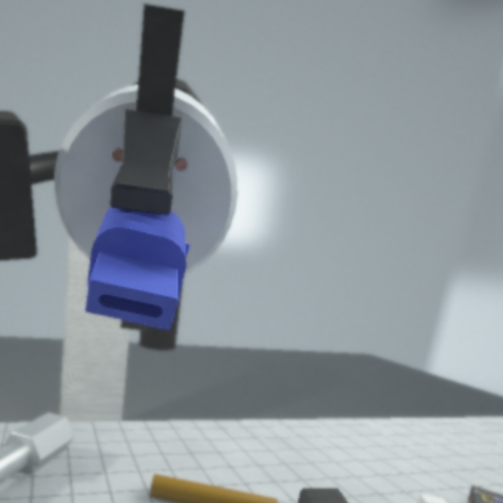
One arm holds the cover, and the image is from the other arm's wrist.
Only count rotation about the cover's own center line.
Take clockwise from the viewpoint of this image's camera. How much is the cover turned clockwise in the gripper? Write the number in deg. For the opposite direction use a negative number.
+6.2
